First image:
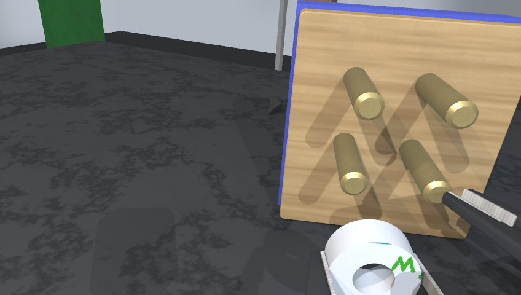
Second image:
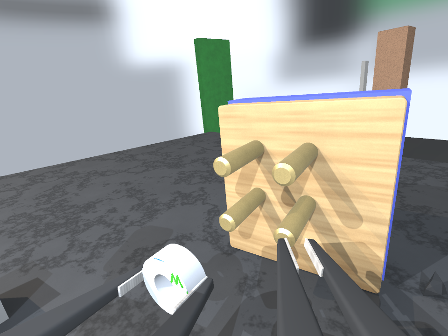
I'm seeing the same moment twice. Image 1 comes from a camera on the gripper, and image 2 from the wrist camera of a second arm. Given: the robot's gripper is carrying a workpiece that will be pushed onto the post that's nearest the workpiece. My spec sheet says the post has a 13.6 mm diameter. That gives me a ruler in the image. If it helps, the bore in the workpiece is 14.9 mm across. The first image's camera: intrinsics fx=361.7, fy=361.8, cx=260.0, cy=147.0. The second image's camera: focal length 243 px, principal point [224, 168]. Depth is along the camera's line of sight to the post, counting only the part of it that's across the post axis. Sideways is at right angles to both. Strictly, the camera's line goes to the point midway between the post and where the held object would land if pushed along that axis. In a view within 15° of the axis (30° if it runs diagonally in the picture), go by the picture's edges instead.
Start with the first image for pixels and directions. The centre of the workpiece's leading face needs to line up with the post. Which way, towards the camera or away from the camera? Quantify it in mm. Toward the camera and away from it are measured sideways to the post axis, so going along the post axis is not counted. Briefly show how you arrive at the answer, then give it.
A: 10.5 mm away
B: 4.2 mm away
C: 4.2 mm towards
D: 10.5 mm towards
The first image: leading end at [366, 253], post at [354, 185]
The second image: leading end at [183, 270], post at [225, 224]
Let g be the gap along the axis, d the offset away from the first image's camera, and s the offset to the right in the first image
s ≈ -1.4 mm
In the first image it looks 26.9 mm out along the axis: 0.53 g + 0.85 d + 0.01 s = 26.9
In the second image it looks 3.2 mm across the axis (down is positive): 0.9 d + 0.43 s = 3.2
Solving: g = 44.0 mm, d = 4.2 mm
So: C

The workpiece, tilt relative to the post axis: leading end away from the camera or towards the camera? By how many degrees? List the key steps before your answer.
If it were straight, the workpiece would be seen about 42° from end-on
It's seen about 40° from end-on
Its tail end leans 42 - 40 = 2° towards the camera, so its leading end points away from the camera
So: Away, 2°
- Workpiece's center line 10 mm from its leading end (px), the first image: [371, 271]
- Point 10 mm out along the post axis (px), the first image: [356, 196]
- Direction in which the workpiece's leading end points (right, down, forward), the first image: [0.09, -0.39, 0.91]
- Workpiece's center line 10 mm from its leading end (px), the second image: [170, 282]
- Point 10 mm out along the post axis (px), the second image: [217, 231]
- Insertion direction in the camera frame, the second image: [0.54, -0.30, 0.78]
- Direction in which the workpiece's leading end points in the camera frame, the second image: [0.53, -0.27, 0.80]
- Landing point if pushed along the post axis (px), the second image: [226, 230]
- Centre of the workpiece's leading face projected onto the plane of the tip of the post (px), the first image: [353, 193]
